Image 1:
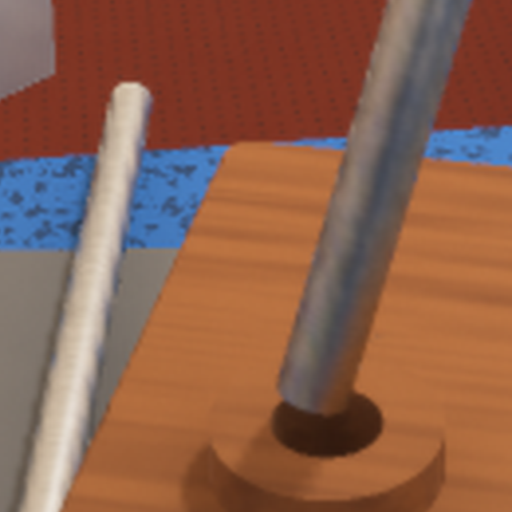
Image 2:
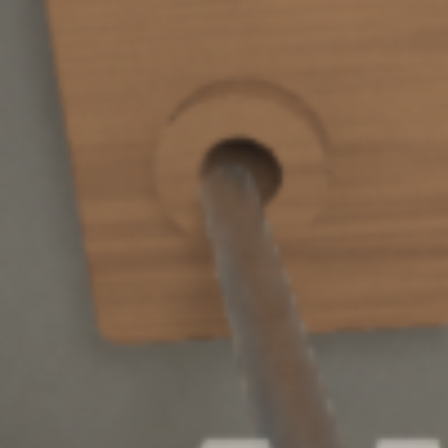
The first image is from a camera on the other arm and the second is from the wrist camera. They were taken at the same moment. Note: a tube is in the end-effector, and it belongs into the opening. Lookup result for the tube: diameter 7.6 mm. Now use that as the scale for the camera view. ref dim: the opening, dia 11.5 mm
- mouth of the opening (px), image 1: [326, 421]
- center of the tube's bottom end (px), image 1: [312, 393]
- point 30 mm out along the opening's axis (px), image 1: [327, 166]
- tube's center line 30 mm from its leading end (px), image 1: [392, 124]
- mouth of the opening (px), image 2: [241, 174]
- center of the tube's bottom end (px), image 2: [227, 191]
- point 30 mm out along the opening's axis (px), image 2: [208, 281]
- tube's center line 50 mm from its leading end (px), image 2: [259, 302]
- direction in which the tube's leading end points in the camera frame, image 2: [-0.22, -0.13, 0.97]
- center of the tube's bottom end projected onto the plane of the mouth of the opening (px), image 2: [231, 179]
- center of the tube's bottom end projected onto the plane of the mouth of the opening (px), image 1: [312, 423]

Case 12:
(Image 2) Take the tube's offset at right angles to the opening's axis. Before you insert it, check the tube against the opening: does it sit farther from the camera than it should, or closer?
Farther

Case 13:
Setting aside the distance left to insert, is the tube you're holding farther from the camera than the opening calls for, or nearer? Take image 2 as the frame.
Farther

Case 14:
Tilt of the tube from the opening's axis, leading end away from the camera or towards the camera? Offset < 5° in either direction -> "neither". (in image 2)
away
